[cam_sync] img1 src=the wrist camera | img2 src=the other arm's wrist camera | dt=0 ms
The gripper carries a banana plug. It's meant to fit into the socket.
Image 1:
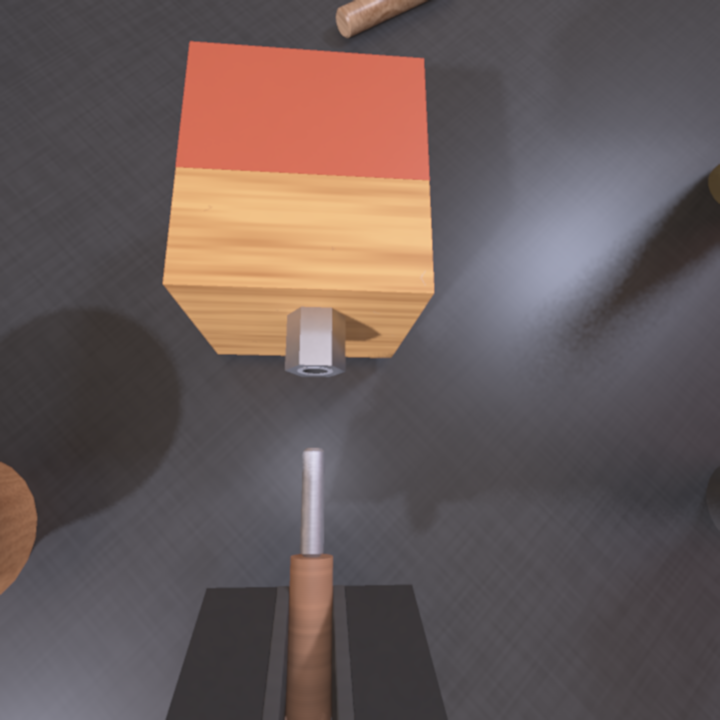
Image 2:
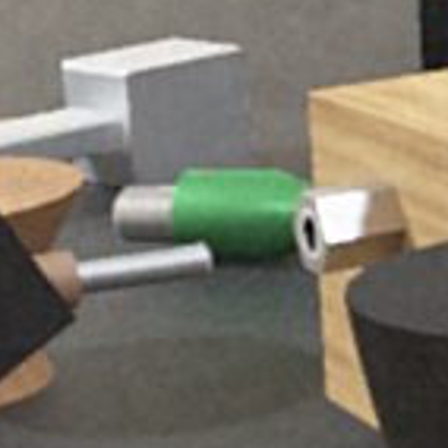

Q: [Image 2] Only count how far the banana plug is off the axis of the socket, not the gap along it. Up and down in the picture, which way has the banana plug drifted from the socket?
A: Down
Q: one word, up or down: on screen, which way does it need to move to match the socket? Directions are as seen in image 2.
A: up
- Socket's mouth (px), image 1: (315, 371)
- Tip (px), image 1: (314, 448)
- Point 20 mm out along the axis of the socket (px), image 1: (312, 482)
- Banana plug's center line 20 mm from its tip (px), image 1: (311, 569)
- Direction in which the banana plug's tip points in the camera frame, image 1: [0.00, -0.96, 0.27]
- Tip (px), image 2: (207, 259)
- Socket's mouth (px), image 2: (310, 233)
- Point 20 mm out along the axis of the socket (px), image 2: (162, 258)
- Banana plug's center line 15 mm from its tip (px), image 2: (94, 276)
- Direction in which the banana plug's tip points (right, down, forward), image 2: [0.95, -0.17, 0.25]
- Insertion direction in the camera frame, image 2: [0.95, -0.19, 0.24]
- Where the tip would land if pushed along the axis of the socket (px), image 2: (311, 242)
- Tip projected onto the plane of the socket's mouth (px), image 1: (315, 372)
